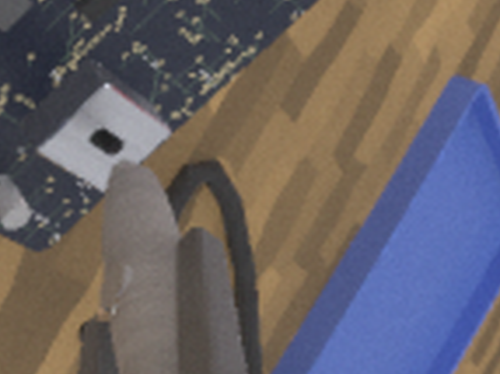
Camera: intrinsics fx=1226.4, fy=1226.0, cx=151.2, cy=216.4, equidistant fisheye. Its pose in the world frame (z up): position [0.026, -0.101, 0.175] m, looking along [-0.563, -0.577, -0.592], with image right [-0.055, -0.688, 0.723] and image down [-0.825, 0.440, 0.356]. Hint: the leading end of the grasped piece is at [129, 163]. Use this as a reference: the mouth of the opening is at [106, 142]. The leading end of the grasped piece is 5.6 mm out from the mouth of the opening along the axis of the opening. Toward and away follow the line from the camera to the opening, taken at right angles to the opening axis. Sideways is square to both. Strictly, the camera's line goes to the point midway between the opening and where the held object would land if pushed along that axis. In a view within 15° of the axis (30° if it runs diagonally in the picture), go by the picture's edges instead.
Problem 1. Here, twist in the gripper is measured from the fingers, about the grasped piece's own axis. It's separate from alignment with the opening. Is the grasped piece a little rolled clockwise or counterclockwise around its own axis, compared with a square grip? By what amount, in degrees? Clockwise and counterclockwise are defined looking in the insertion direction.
Hard to tell from this view: somewhere between 16° clockwise and 14° counterclockwise. A closer look or another angle would help.

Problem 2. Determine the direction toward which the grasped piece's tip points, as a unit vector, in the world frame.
[0.05, -0.65, -0.76]

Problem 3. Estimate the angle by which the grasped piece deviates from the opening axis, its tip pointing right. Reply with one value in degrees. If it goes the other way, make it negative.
15

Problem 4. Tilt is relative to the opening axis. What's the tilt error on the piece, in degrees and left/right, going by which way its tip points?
15° right
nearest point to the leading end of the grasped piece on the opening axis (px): [121, 163]

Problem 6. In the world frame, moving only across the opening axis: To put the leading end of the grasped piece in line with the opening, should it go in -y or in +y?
+y

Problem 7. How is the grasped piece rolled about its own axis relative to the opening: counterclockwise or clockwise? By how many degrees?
Unclear from this view: somewhere between 14° counterclockwise and 44° counterclockwise. A closer look or another angle would help.
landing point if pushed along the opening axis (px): [114, 143]
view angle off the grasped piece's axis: 35°

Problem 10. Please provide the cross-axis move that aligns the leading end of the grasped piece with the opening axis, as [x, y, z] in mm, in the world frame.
[0.9, 1.6, -0.3]

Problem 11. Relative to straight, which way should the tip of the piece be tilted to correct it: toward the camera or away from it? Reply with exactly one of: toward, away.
toward
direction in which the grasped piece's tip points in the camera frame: [-0.10, -0.60, 0.79]
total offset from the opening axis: 1.8 mm
